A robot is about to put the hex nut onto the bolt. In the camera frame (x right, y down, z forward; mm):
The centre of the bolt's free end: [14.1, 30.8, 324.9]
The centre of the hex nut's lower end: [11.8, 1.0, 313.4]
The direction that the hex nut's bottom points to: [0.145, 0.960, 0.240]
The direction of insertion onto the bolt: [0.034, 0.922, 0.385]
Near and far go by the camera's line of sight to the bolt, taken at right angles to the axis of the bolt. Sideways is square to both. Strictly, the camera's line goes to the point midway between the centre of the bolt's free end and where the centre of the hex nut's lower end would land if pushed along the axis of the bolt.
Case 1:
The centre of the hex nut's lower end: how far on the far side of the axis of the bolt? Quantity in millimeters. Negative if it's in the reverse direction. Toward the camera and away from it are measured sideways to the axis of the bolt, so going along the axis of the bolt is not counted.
+1

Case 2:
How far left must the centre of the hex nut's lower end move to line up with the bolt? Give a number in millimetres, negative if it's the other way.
-1

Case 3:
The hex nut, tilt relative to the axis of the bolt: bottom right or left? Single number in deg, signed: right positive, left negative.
+7

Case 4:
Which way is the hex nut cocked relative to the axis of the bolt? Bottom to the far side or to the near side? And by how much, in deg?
8 degrees to the near side
